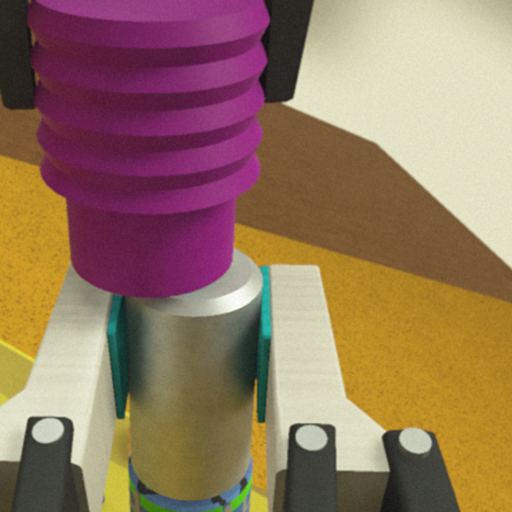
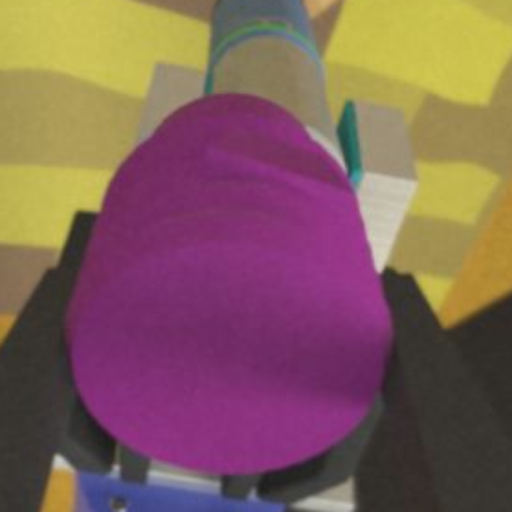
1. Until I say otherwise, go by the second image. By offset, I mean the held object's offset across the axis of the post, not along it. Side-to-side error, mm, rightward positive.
-7.0 mm

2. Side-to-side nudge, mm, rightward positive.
7.0 mm

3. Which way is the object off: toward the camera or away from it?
Toward the camera, 4.0 mm.

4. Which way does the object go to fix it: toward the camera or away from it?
Away from the camera, 4.0 mm.
